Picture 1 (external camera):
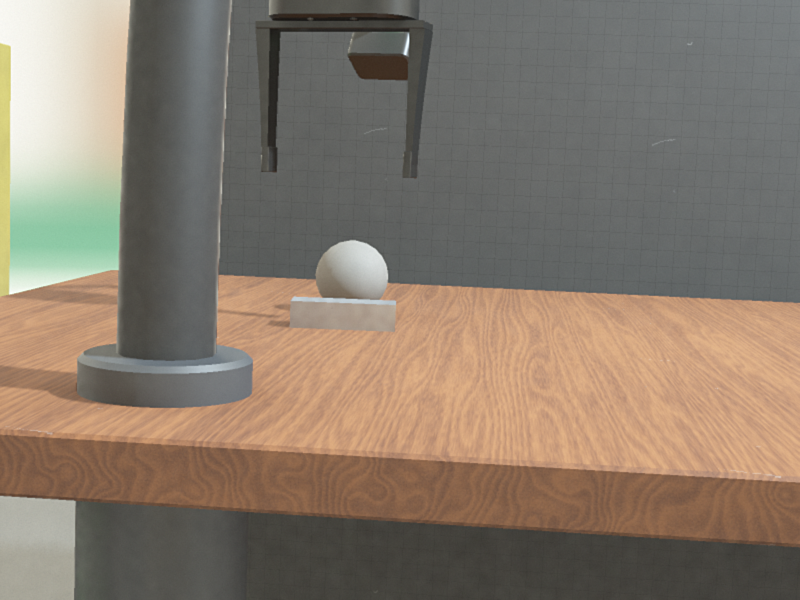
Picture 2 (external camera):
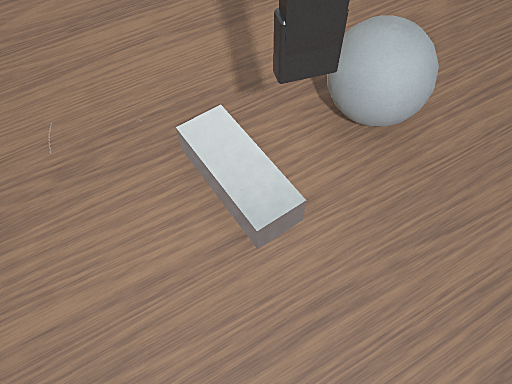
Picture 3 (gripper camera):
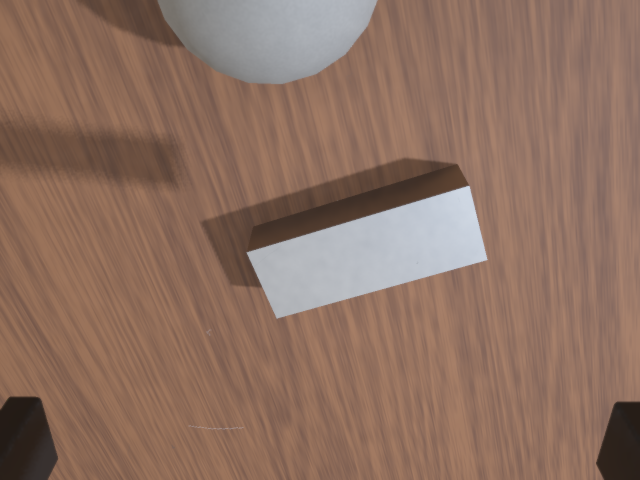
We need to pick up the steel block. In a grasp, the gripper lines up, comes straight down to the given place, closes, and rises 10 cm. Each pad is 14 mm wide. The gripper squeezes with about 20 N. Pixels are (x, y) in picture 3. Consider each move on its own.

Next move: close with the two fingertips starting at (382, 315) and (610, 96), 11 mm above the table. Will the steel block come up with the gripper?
No.

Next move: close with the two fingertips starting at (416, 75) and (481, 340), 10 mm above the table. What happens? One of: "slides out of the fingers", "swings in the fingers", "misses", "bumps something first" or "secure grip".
secure grip

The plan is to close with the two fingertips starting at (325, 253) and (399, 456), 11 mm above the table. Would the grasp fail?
Yes.

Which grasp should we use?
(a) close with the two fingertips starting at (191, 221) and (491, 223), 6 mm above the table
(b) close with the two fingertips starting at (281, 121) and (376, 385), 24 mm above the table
(a)
